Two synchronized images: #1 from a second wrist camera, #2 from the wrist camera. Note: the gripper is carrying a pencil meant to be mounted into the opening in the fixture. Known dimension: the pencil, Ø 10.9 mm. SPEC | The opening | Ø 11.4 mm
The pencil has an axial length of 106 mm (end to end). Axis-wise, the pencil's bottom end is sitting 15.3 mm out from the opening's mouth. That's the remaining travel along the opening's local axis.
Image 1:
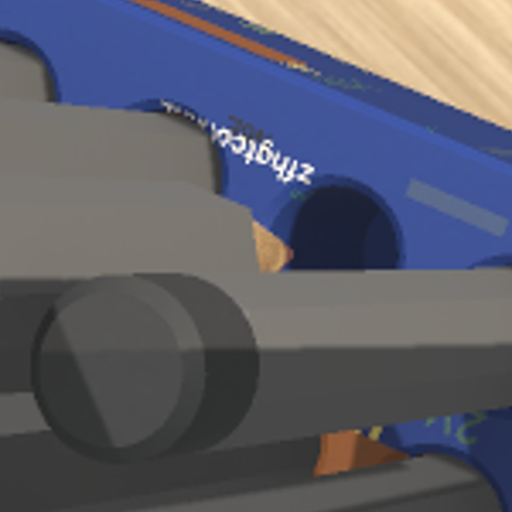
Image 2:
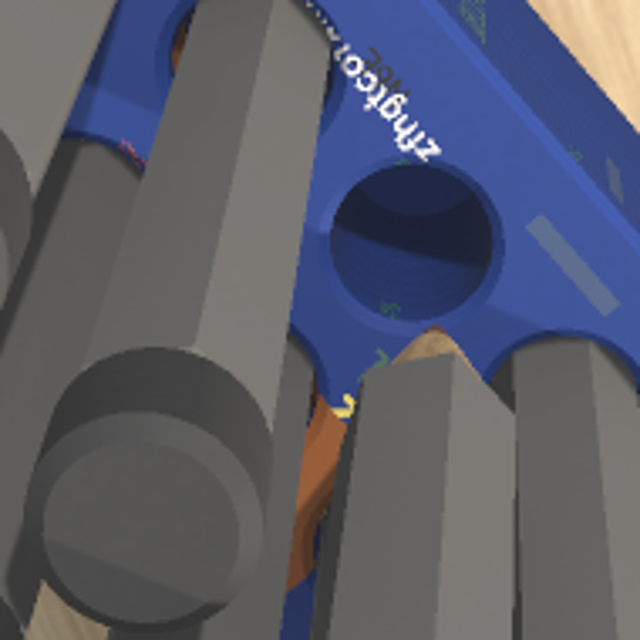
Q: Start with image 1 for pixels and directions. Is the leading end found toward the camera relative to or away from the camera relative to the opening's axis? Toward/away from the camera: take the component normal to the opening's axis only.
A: Toward

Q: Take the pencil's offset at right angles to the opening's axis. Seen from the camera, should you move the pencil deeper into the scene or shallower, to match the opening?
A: Deeper

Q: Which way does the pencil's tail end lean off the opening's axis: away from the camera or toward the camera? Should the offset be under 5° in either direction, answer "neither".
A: neither
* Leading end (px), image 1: (286, 254)
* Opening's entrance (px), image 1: (327, 254)
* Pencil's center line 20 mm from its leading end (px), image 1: (185, 256)
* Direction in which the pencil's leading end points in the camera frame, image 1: [0.50, -0.01, 0.87]
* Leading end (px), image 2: (435, 332)
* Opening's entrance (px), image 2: (411, 247)
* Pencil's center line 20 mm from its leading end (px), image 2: (426, 444)
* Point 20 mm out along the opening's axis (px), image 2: (405, 344)
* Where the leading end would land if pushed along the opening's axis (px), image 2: (437, 259)
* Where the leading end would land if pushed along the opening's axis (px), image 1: (351, 254)

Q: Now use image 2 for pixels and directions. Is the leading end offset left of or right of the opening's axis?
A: Right

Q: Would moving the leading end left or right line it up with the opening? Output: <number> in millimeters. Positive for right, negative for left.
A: -1.9
